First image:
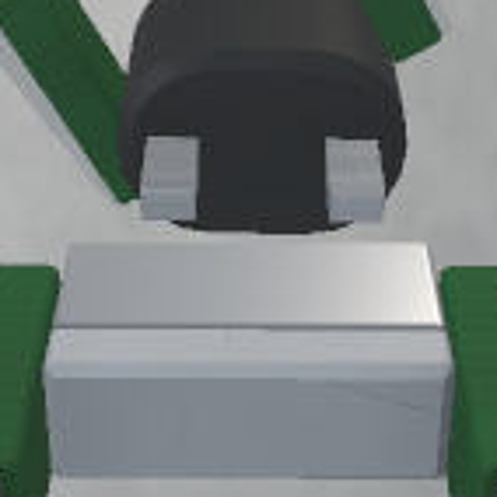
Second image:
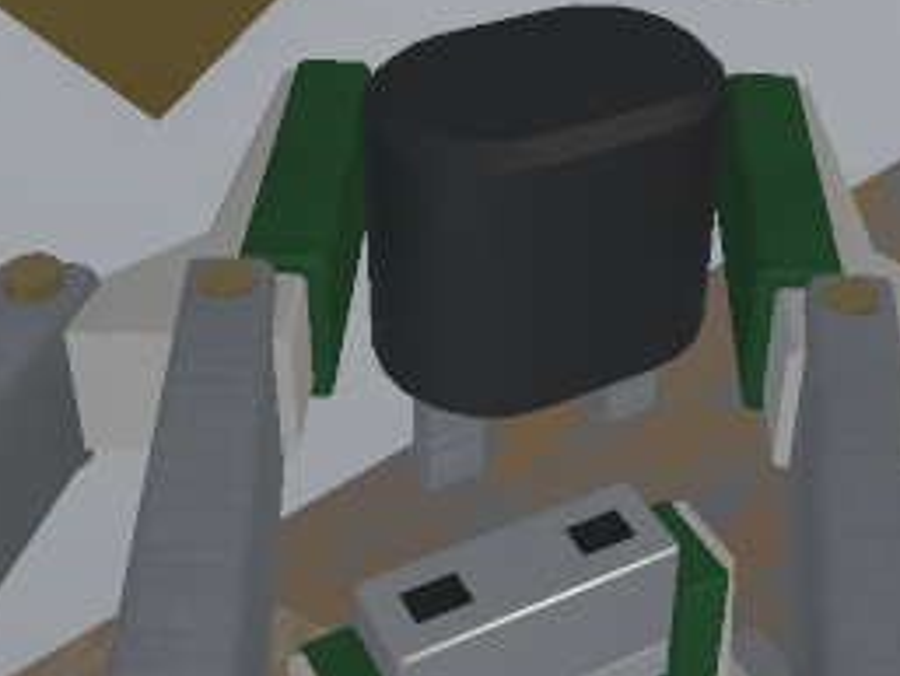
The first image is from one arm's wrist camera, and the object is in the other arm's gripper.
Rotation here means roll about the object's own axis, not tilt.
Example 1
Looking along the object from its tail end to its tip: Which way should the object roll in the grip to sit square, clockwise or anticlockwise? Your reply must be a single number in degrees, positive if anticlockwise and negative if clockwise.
-30
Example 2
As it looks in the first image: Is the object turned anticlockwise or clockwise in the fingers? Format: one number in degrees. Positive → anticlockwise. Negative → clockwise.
-30
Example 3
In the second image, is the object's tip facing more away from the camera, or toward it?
Away
